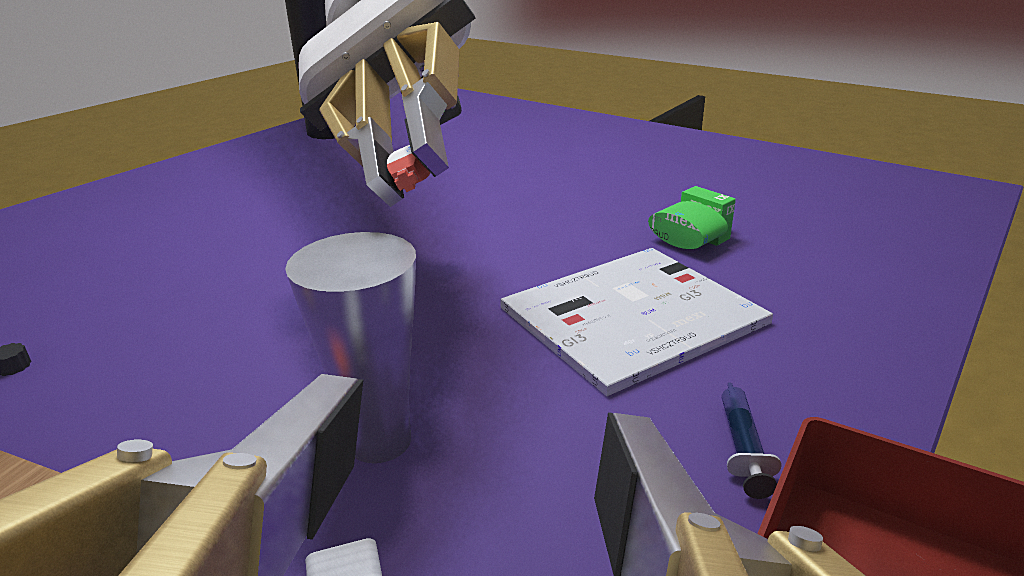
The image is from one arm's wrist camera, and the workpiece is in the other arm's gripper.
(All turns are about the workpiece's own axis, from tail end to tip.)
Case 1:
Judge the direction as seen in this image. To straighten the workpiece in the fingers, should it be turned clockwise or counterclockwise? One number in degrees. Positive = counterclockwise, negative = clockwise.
+10
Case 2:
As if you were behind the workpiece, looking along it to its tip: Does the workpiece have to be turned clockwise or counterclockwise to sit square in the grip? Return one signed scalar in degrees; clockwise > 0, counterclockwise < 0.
+10
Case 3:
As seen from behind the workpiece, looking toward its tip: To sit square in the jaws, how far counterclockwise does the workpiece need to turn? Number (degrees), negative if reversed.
-10
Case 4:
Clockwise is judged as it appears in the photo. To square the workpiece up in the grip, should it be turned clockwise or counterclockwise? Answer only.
Counterclockwise
